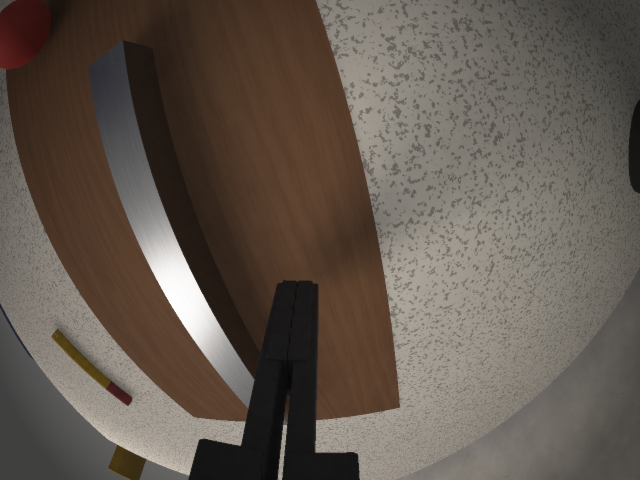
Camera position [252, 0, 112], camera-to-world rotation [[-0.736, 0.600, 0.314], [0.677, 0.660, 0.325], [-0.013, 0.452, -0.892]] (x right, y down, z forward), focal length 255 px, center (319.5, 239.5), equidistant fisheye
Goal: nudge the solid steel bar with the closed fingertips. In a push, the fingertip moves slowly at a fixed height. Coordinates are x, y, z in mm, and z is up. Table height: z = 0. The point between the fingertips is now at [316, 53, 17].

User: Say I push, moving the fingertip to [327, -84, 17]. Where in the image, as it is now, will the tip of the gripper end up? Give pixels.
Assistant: [92, 129]

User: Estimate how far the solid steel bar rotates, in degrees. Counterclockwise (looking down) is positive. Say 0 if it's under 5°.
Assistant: 14
